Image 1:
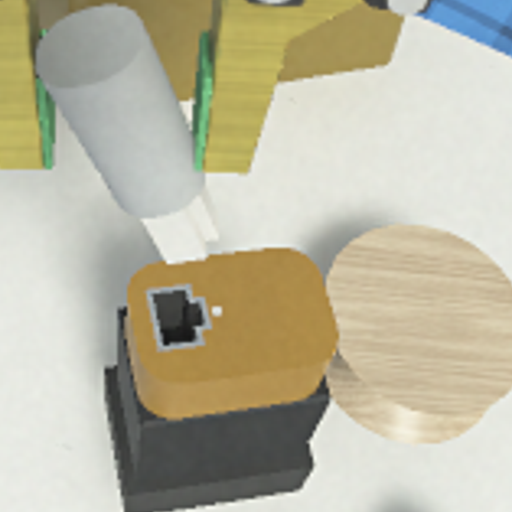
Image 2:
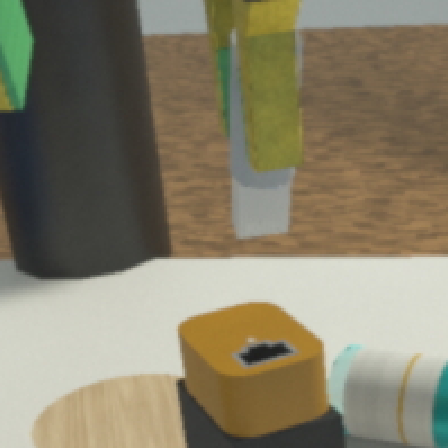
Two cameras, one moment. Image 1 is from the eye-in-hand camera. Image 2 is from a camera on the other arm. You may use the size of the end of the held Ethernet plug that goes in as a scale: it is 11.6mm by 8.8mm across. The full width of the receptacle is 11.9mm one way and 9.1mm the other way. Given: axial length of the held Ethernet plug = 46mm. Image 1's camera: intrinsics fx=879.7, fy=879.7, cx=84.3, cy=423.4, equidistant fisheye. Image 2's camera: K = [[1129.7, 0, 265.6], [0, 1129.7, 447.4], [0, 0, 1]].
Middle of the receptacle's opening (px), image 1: [174, 317]
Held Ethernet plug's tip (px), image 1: [186, 231]
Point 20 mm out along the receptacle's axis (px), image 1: [181, 260]
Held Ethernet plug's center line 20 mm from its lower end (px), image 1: [150, 162]
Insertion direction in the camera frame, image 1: [0.03, 0.39, 0.92]
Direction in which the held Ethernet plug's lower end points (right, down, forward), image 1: [0.36, 0.33, 0.87]
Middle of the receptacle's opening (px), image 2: [265, 353]
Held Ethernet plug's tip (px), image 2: [259, 227]
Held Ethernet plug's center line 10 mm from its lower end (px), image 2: [261, 190]
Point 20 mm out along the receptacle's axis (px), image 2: [256, 276]
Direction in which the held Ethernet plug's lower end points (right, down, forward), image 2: [-0.03, 0.67, 0.74]
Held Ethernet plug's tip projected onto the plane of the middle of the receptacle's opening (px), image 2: [272, 352]
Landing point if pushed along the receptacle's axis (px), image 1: [174, 325]

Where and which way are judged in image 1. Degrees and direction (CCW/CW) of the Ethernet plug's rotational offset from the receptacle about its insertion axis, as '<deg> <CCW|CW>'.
10 CW

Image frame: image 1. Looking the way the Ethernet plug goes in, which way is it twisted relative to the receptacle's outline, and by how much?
Clockwise, 10°

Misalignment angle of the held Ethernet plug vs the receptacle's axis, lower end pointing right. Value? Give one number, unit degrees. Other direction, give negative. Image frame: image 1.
19

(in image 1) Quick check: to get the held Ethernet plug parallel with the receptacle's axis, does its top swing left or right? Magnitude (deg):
19 deg right

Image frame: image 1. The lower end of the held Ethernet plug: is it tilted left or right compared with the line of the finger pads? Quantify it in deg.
19 deg right

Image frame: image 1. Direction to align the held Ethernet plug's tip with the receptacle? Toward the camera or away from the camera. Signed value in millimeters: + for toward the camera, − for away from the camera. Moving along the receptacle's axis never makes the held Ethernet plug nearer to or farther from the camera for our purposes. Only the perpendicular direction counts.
-1.9

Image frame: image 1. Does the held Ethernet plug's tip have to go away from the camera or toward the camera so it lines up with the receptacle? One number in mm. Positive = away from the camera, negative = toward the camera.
1.9

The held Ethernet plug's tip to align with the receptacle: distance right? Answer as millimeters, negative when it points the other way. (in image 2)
-1.9
